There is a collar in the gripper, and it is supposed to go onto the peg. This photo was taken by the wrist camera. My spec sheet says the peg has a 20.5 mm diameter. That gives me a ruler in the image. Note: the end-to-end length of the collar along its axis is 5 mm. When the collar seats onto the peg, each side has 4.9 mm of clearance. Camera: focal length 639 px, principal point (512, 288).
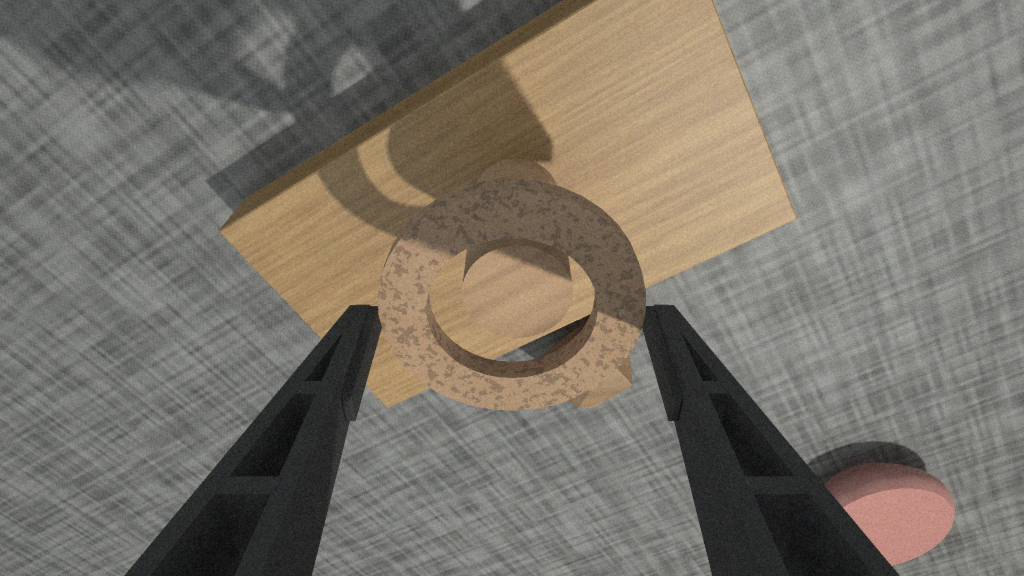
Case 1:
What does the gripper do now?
It's lined up and straight, so push it straight on.
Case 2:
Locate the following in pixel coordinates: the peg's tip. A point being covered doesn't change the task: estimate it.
(517, 293)
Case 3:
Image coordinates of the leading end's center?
(511, 297)
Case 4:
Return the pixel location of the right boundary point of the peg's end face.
(572, 293)
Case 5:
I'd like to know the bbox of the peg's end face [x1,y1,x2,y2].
[462, 245, 572, 337]
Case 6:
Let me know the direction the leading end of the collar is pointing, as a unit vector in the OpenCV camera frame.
[0.00, -0.55, 0.84]
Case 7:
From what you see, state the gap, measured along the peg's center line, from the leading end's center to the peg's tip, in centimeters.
0.1 cm
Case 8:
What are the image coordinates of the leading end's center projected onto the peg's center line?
(517, 297)
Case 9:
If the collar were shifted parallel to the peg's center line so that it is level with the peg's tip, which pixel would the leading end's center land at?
(511, 294)
